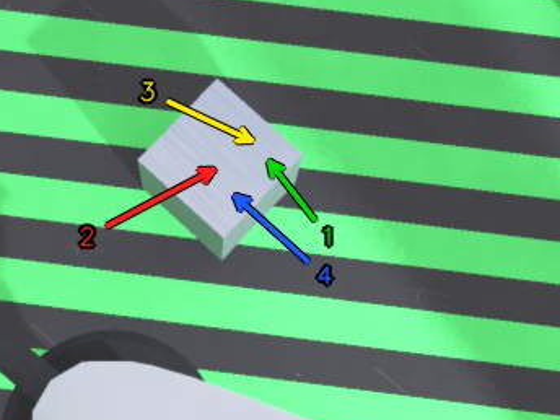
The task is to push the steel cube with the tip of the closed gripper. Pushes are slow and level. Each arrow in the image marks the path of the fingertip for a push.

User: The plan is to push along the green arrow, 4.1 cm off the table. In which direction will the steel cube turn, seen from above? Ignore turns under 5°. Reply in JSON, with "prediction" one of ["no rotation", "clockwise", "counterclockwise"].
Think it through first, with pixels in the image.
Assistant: The push goes from (314, 219) to (269, 162).
In the image, it goes mostly up.
The center of mass is at (219, 172). Projected to the push's height, it's at (219, 164).
The push's line passes right of the center of mass.
Pushing up, right of the center of mass, turns it counterclockwise.
Answer: {"prediction": "counterclockwise"}
